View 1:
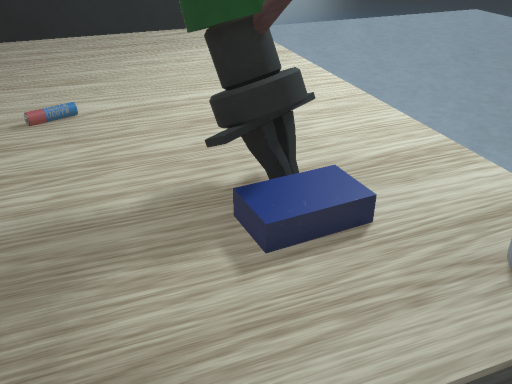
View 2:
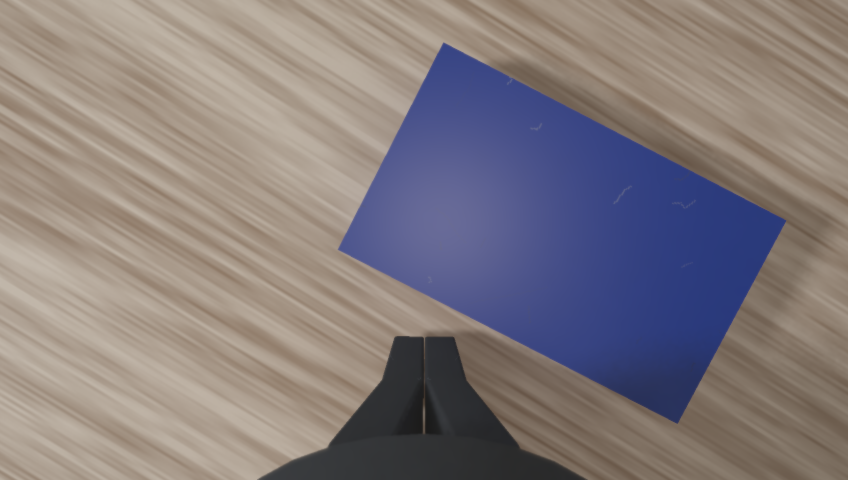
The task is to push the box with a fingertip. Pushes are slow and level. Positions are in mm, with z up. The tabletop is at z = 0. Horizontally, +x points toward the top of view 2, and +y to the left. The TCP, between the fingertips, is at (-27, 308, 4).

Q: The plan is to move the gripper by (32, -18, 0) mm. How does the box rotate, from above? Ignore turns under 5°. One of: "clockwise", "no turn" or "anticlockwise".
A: clockwise

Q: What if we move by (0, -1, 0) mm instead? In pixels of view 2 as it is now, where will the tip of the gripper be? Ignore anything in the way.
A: (429, 365)

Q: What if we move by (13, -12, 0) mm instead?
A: (471, 313)
